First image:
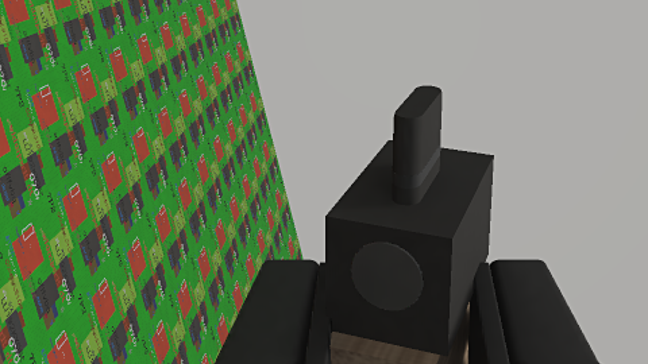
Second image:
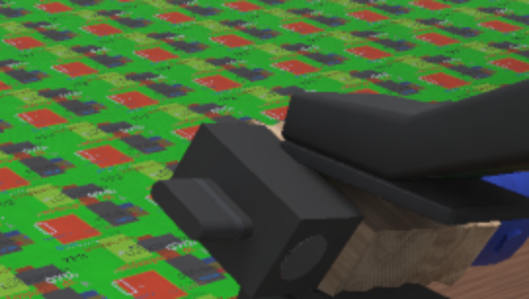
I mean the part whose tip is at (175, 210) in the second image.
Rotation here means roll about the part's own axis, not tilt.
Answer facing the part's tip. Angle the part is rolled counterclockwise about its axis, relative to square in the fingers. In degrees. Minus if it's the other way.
-18
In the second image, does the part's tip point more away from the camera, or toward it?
toward
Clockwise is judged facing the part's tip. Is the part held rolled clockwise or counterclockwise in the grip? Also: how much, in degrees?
18 deg clockwise
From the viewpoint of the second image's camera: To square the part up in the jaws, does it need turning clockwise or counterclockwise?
counterclockwise
